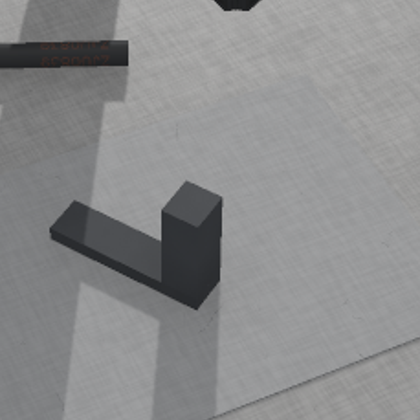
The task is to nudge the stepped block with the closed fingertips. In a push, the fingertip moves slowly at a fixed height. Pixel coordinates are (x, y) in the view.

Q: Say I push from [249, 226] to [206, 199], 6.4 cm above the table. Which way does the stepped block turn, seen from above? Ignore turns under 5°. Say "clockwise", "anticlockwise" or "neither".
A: anticlockwise
